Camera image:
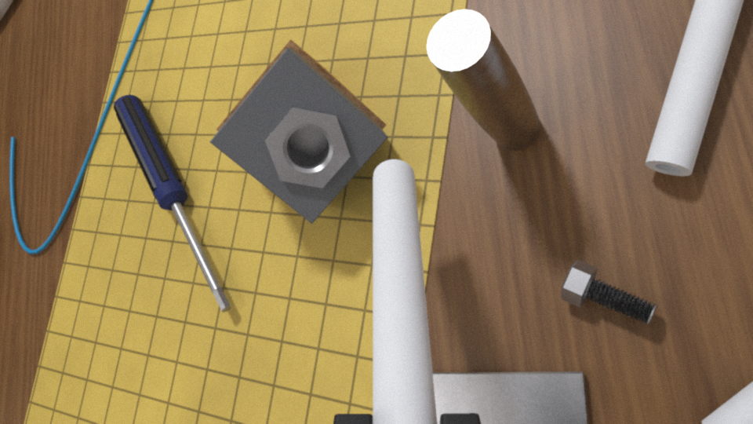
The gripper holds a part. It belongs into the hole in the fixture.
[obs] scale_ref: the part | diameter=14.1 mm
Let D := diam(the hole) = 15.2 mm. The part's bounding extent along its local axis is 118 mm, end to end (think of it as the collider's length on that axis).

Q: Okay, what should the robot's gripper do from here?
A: Swing the part's back end 5° right and 24° up in the image, pivoting on its leading end. Shift the part 29 mm left and 7 mm up in the image. Then slide it straight in.
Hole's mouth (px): (308, 148)
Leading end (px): (393, 176)
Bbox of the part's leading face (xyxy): [373, 159, 414, 193]
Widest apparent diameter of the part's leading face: 41 px
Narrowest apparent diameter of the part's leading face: 33 px
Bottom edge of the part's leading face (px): (393, 193)
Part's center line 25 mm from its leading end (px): (395, 224)
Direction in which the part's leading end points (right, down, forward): [0.00, -0.63, 0.78]
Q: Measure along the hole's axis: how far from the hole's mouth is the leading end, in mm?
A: Unclear when looking along the axis: probably 11 to 34 mm. A side view would settle it.
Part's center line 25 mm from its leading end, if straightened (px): (403, 194)
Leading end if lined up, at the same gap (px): (307, 156)
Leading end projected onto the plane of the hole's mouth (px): (388, 167)
